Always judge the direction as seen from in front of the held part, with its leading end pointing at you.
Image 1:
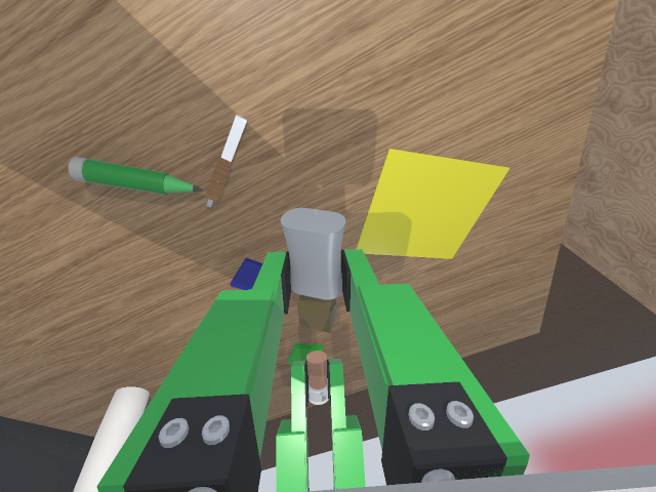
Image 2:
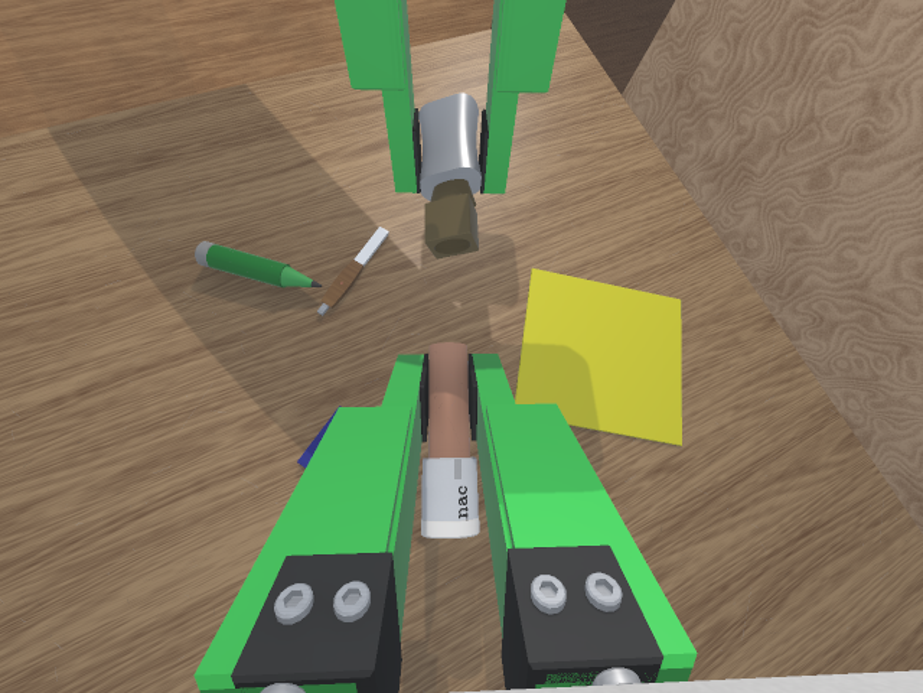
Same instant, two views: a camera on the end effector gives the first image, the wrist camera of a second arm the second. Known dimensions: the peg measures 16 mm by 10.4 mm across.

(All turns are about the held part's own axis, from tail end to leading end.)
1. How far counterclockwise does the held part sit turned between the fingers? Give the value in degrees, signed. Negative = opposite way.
+19
